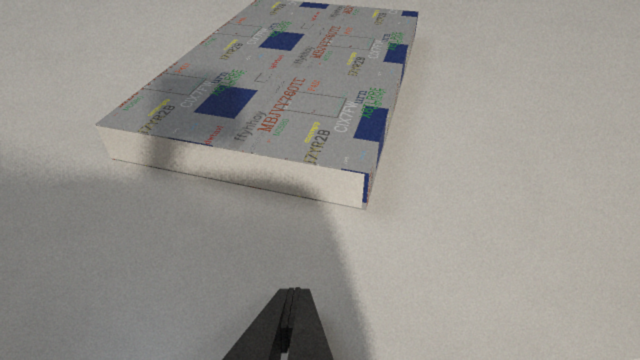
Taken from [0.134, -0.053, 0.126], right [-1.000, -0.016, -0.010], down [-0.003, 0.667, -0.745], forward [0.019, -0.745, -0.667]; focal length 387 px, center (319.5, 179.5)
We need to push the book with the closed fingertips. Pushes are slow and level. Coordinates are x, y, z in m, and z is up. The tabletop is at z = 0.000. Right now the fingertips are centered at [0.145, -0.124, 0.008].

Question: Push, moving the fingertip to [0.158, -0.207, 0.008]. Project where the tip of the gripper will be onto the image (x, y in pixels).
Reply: [279, 149]

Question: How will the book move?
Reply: It slides along with almost no turn.

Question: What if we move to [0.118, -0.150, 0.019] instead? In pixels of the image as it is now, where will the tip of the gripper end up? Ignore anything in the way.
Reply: [372, 221]

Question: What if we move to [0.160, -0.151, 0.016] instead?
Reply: [258, 223]

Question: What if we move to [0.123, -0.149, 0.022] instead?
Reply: [358, 217]

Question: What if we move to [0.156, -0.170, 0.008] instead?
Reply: [275, 203]

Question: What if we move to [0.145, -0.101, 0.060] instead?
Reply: [274, 263]
